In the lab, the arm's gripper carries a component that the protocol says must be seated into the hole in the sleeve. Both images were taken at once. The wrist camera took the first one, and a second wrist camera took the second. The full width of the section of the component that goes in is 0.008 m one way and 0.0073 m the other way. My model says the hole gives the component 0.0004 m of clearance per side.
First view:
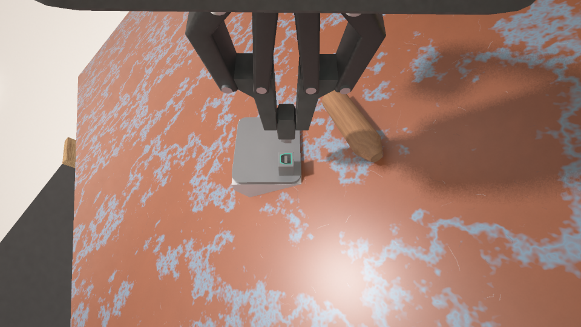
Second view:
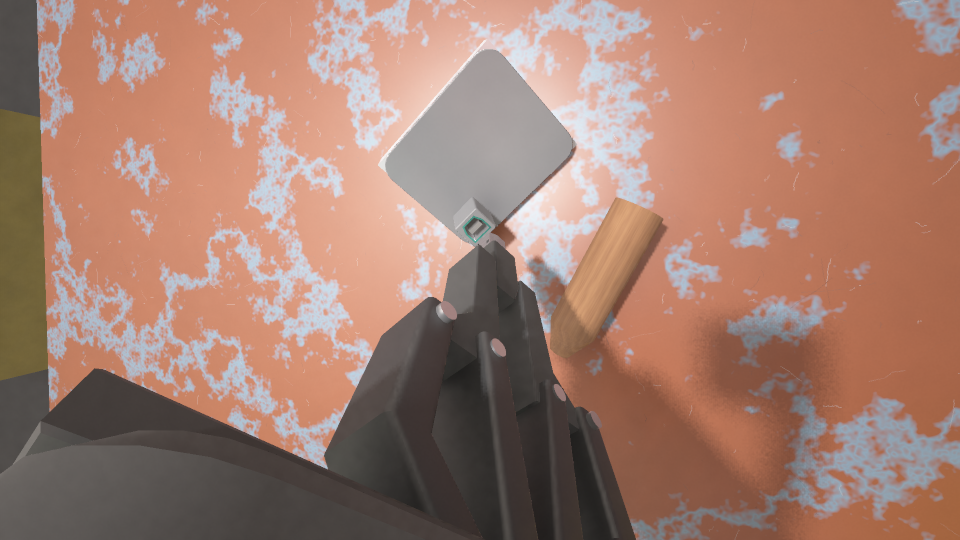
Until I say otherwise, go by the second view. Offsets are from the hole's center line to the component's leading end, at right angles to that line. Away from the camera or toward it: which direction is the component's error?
Toward the camera.

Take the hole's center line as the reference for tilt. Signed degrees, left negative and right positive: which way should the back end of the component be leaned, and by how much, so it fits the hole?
+8°

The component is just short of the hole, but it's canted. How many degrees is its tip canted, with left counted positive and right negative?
-8°

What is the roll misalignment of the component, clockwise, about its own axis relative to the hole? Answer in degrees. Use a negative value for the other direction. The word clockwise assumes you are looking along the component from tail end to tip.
0

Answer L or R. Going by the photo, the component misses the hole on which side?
R

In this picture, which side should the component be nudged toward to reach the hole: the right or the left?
It should be nudged toward the left.

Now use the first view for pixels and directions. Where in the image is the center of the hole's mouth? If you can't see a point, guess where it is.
[285, 158]

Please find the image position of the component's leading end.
[286, 138]

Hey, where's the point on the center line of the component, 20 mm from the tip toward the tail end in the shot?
[286, 125]

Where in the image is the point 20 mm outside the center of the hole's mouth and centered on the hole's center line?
[285, 145]

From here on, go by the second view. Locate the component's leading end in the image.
[490, 242]

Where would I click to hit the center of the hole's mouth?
[475, 228]

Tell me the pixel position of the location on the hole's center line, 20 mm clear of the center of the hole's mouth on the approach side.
[481, 247]

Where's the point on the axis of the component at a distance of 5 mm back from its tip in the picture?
[491, 249]

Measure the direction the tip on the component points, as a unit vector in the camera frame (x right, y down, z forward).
[0.00, -0.57, 0.82]

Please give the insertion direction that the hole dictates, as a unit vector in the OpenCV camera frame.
[-0.11, -0.46, 0.88]

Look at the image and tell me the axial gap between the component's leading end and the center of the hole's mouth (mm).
21.9 mm

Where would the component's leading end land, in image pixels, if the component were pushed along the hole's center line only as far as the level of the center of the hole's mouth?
[483, 222]

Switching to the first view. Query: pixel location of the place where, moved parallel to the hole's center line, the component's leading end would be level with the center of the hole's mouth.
[286, 154]

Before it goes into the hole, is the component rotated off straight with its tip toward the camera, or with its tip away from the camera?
It's rotated with its tip away from the camera.

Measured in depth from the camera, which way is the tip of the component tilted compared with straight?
Away from the camera
